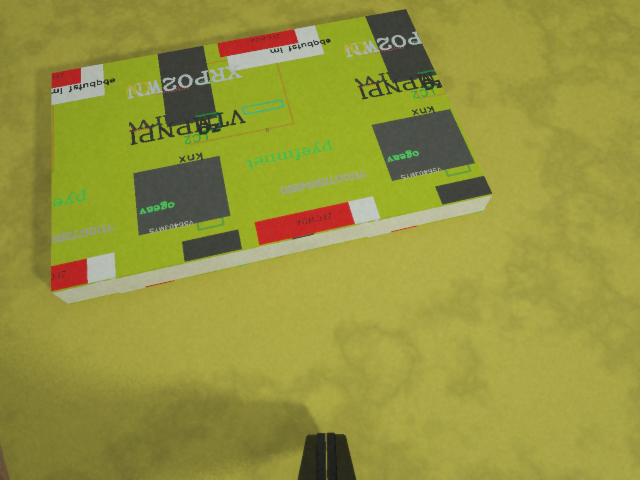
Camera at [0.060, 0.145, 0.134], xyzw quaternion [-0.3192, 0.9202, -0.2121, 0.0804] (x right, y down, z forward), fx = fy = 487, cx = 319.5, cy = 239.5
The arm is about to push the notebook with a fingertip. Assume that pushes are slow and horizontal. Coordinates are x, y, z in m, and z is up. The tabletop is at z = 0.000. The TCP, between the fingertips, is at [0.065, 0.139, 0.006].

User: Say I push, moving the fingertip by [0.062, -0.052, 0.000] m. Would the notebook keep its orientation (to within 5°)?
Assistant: Yes.

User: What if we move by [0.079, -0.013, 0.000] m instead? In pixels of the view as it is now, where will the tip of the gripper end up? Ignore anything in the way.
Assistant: [141, 227]

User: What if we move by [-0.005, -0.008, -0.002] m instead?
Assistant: [363, 432]

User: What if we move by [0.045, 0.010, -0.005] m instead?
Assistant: [172, 365]
